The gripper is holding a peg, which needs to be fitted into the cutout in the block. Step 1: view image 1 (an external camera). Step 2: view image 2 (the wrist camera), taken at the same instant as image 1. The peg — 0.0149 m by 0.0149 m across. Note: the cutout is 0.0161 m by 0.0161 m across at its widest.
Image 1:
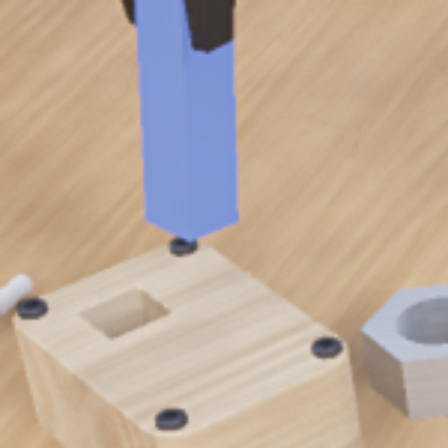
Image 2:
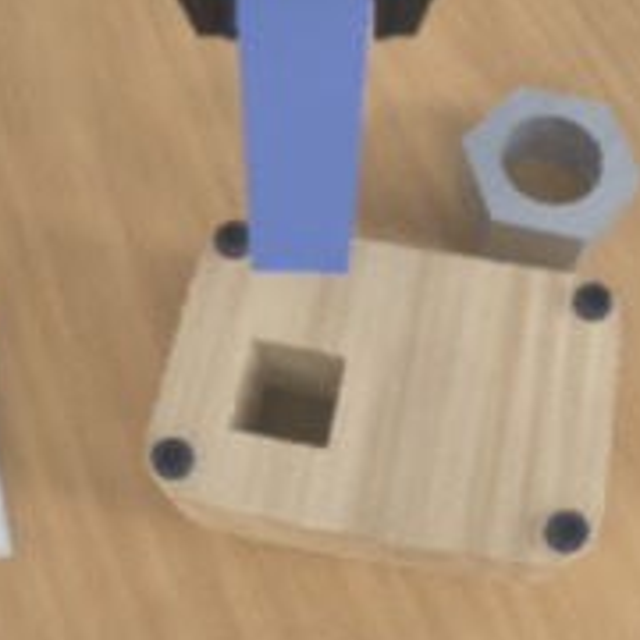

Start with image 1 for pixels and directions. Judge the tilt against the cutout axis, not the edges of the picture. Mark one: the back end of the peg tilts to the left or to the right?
right
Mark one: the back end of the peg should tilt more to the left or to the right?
left
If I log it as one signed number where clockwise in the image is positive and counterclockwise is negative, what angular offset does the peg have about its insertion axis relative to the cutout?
-11°
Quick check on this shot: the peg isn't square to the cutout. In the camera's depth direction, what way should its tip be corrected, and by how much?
Away from the camera, 2°
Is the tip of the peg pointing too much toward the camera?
Yes
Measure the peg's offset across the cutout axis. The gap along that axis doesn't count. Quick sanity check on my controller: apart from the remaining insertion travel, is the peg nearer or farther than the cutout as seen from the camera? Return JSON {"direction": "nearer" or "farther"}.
{"direction": "farther"}
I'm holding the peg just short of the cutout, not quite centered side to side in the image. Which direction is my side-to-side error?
Rightward.
